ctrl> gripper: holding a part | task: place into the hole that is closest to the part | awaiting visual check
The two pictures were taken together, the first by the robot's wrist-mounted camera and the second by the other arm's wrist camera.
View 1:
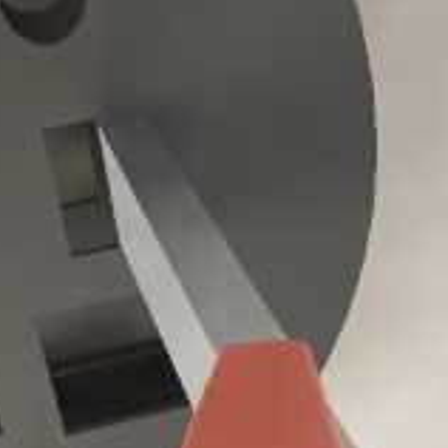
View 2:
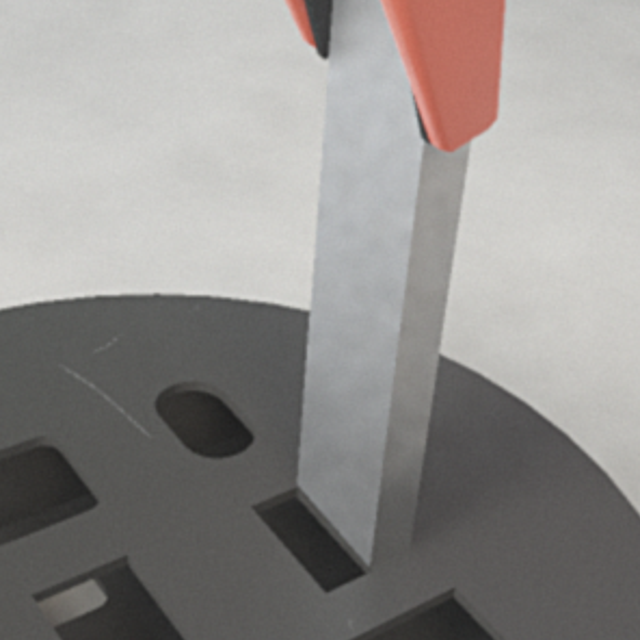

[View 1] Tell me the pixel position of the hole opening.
(83, 191)

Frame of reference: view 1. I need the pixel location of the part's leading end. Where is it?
(132, 181)

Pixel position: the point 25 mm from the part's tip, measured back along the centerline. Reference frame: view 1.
(159, 234)

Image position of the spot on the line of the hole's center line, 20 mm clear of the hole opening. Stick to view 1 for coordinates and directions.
(100, 230)

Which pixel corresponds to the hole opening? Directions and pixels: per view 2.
(311, 538)

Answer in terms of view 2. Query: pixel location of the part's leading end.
(352, 515)

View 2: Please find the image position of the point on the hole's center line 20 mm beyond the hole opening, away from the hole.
(315, 458)

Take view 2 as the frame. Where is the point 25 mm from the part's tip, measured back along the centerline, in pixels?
(363, 418)

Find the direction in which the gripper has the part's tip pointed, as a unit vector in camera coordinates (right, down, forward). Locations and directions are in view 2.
[-0.11, 0.77, 0.63]

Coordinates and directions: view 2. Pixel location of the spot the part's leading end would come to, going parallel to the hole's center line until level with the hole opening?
(352, 517)

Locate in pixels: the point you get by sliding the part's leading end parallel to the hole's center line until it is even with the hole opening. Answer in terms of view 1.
(131, 180)

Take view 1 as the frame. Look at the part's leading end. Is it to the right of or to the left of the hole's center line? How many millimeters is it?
9.4 mm right

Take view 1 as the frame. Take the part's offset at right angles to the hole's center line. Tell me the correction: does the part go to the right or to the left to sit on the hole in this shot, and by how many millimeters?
To the left, 9.4 millimeters

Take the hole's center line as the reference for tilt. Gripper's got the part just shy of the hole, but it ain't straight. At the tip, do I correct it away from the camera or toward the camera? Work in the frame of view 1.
Away

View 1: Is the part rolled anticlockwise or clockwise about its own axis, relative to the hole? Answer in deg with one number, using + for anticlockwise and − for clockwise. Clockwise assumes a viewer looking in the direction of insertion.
0
